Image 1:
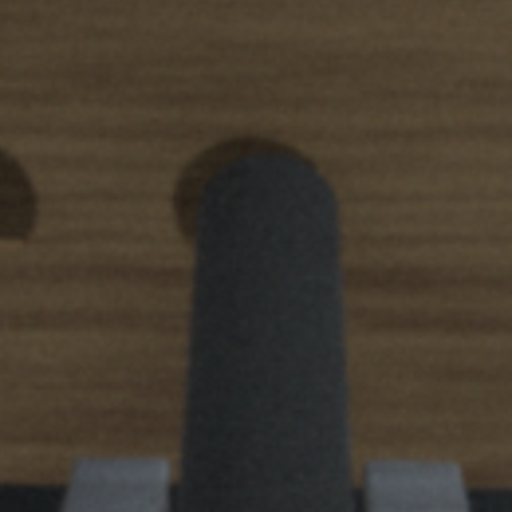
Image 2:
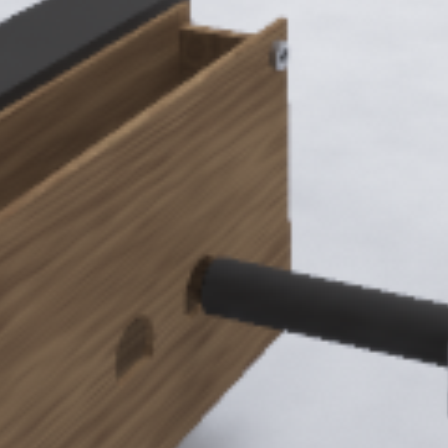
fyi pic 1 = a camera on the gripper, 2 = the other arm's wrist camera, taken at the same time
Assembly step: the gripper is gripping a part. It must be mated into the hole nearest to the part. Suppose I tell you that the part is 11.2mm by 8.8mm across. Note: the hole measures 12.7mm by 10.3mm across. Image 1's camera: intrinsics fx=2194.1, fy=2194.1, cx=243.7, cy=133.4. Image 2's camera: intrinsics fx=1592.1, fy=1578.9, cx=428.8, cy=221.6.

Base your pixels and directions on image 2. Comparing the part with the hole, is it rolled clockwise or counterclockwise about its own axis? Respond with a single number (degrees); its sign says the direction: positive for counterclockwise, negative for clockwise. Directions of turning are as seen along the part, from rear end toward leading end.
-0.2
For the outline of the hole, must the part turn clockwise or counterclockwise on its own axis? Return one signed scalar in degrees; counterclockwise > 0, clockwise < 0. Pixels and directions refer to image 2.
0.2
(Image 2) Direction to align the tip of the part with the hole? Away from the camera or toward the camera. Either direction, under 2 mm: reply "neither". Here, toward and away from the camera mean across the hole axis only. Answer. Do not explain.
neither
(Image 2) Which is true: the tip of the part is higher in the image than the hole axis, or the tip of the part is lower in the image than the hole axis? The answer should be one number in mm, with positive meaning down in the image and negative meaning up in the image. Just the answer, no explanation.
-1.1
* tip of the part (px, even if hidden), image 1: (268, 212)
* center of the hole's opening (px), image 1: (251, 208)
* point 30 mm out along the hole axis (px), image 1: (245, 417)
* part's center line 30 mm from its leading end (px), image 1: (266, 425)
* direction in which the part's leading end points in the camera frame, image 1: [0.01, -0.44, 0.90]
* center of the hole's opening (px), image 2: (201, 290)
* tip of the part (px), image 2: (213, 286)
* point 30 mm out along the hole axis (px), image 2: (356, 323)
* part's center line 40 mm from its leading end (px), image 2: (421, 331)
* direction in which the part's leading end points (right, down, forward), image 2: [-0.93, -0.18, 0.31]
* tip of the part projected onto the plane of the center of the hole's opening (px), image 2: (205, 284)
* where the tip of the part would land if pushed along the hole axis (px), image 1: (268, 203)
